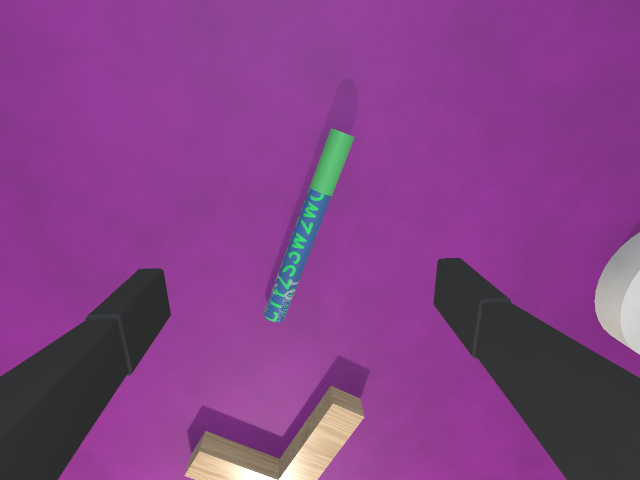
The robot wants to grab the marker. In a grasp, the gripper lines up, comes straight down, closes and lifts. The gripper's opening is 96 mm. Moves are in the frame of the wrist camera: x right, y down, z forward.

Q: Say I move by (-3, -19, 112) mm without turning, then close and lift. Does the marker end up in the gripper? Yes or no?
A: No
